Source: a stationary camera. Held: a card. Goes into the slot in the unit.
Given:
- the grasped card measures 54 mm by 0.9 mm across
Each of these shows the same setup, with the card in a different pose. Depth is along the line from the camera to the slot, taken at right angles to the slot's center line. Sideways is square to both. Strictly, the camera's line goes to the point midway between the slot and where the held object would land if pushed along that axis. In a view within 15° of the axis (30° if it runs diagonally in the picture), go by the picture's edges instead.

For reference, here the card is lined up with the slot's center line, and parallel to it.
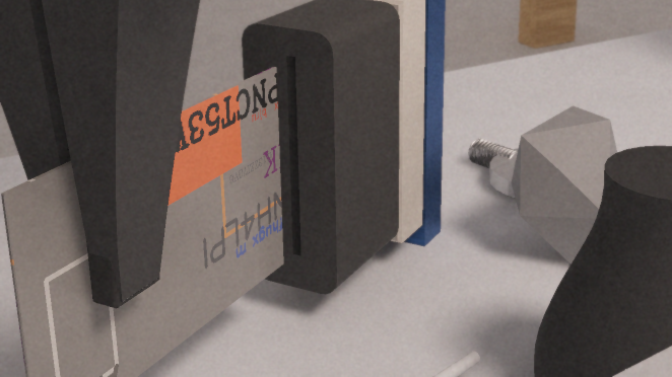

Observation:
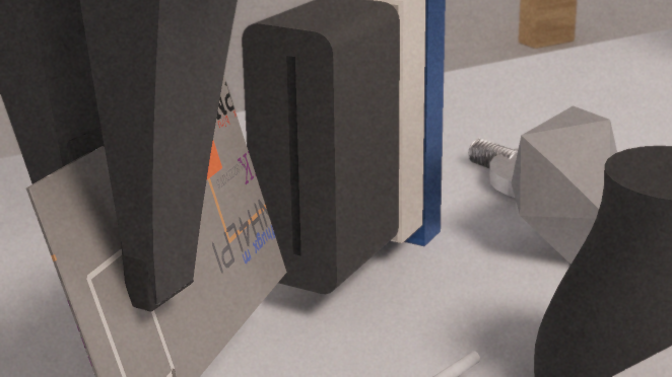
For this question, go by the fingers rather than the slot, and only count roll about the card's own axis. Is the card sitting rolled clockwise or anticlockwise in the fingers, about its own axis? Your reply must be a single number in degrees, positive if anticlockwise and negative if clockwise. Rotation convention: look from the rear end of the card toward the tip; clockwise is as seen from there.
18
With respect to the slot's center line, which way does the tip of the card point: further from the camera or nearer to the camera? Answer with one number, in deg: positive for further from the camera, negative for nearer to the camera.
13
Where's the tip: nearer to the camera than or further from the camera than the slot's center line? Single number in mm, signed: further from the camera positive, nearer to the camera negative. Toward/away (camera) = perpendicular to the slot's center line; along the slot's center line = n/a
7.1
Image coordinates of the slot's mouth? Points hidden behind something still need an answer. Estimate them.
(293, 159)
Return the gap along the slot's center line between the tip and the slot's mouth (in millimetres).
8.3

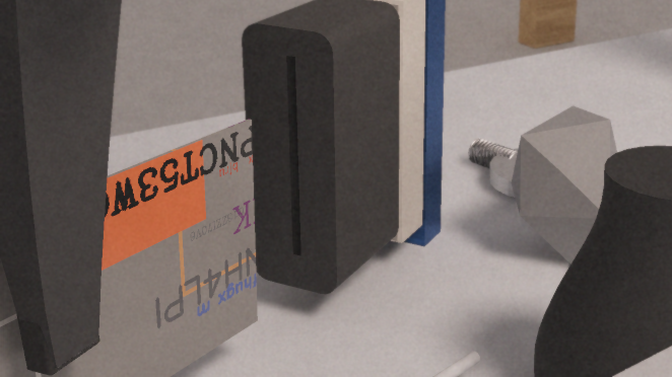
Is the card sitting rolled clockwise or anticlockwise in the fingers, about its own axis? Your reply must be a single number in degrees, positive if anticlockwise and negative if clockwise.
-5
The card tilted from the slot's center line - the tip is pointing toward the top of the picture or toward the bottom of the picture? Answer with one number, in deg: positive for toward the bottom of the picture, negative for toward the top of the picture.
5
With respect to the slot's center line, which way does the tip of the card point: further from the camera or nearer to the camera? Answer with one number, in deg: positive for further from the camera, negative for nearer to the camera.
-6
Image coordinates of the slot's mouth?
(293, 159)
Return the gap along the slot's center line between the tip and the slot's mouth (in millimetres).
22.4

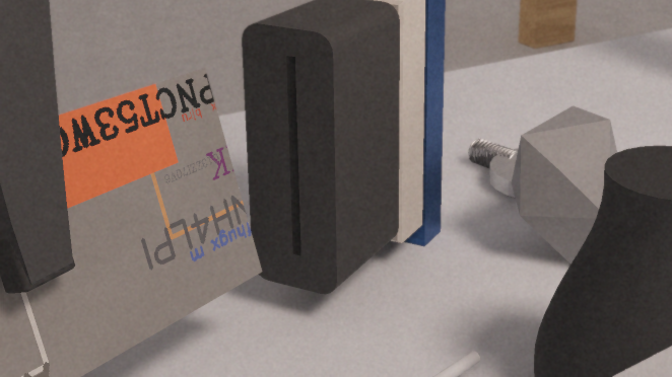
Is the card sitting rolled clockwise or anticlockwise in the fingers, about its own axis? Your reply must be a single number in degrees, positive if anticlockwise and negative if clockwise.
0
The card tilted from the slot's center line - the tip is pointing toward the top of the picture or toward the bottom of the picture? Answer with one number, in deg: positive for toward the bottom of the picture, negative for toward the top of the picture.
5
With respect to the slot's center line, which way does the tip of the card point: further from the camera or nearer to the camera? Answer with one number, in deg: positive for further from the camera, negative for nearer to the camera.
-6
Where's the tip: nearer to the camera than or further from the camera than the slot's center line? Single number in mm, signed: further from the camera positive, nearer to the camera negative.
7.2
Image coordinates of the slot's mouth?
(293, 159)
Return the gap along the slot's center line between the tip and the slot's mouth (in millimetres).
14.1

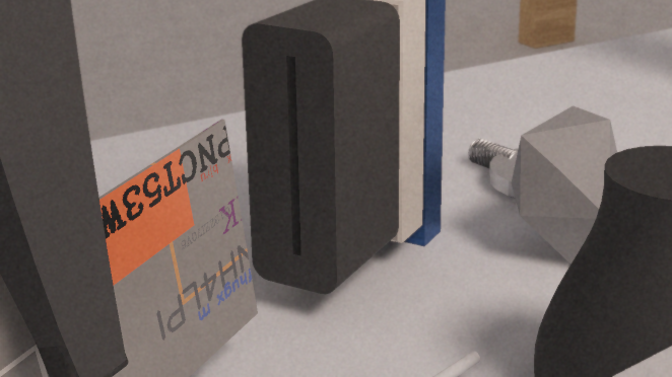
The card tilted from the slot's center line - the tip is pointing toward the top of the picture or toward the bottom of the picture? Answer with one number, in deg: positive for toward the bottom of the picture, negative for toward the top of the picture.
-4
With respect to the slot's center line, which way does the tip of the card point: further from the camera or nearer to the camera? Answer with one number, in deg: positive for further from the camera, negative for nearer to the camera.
-5
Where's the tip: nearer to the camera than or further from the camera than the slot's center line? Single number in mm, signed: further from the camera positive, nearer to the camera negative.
4.8
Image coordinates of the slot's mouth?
(293, 159)
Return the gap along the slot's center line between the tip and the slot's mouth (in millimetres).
23.8

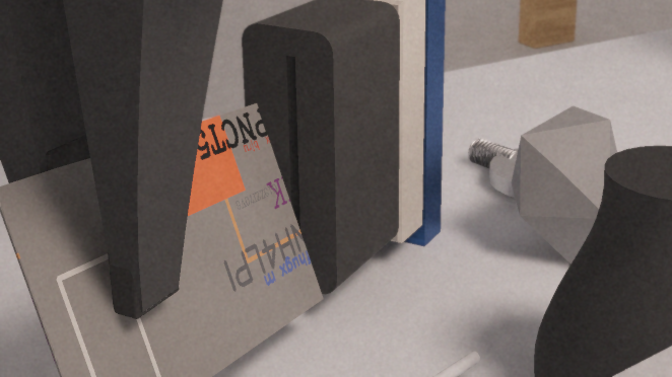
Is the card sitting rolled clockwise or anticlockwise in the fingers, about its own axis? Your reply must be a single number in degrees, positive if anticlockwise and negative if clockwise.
24
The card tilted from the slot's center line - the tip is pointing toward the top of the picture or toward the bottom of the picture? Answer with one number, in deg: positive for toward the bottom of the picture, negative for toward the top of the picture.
5
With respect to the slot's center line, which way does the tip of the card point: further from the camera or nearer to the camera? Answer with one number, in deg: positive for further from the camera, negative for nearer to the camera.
4
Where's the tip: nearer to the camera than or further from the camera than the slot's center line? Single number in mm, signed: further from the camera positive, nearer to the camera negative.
6.0
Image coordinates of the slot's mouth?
(293, 159)
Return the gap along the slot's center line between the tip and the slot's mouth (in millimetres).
3.8

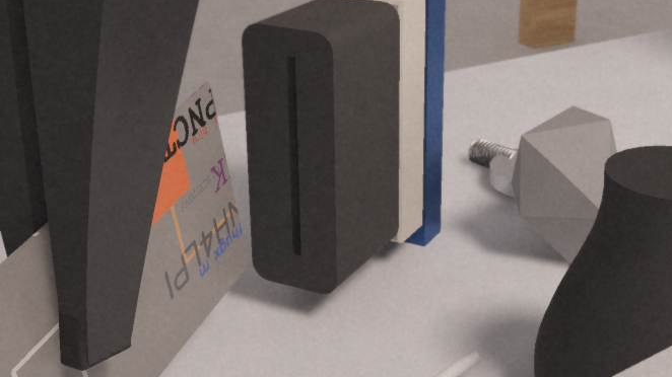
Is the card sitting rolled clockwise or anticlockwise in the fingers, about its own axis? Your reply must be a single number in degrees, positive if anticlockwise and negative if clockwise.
-1
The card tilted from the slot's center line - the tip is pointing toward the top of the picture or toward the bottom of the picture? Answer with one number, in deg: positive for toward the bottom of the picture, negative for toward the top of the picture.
-12
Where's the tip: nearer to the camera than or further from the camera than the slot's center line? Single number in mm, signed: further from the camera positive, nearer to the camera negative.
8.4
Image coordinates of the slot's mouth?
(293, 159)
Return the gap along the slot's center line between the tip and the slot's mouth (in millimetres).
15.2

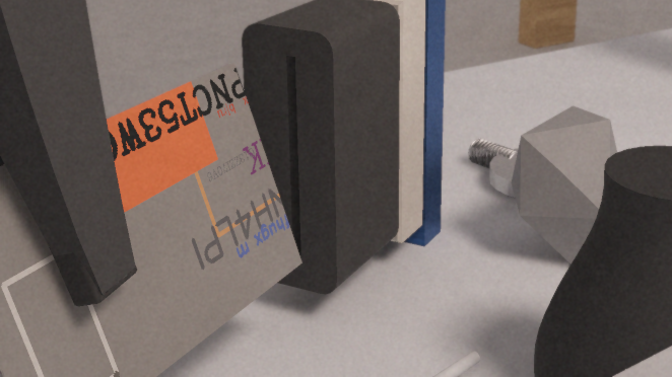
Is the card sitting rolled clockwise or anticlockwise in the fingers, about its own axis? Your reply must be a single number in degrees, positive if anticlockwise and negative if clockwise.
0
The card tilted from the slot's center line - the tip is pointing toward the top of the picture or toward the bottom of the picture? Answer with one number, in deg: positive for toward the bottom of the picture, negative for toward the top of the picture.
0
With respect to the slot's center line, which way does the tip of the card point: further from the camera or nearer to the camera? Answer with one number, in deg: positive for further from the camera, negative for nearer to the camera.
-3
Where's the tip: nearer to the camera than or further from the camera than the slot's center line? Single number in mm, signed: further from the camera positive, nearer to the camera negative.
-1.7
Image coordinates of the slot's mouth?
(293, 159)
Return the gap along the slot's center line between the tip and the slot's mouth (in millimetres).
11.9
